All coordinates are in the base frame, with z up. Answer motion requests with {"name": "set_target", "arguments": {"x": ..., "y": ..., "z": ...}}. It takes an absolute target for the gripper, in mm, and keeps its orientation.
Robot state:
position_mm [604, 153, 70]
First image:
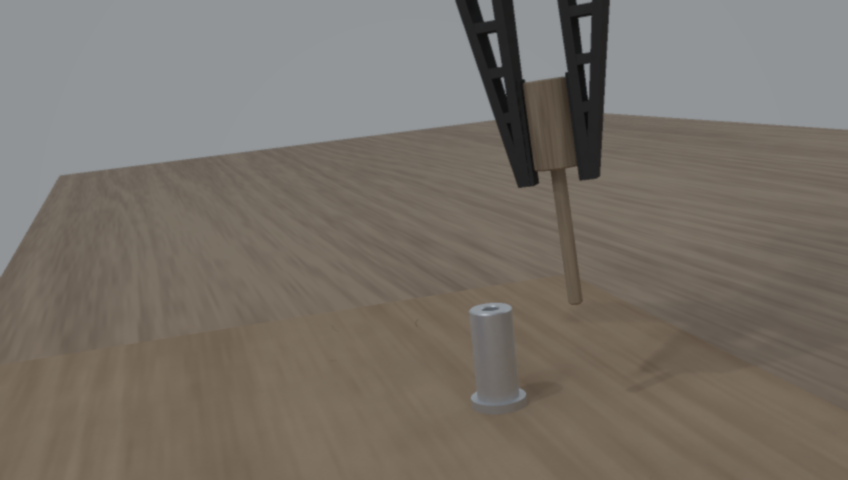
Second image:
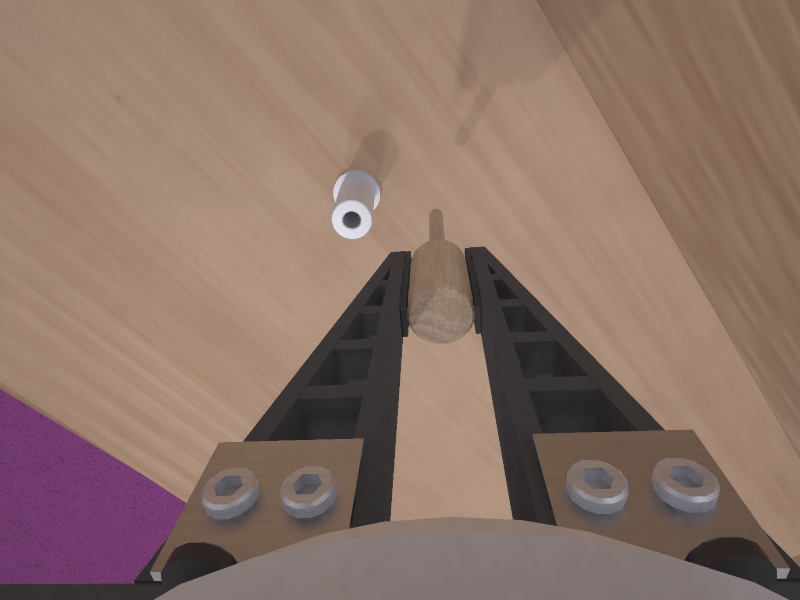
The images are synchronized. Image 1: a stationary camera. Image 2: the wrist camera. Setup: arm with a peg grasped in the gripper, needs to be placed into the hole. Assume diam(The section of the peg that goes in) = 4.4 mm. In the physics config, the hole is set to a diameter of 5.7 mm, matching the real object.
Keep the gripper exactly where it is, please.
{"name": "set_target", "arguments": {"x": 604, "y": 153, "z": 70}}
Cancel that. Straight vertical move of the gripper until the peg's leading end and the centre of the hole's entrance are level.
{"name": "set_target", "arguments": {"x": 604, "y": 153, "z": 69}}
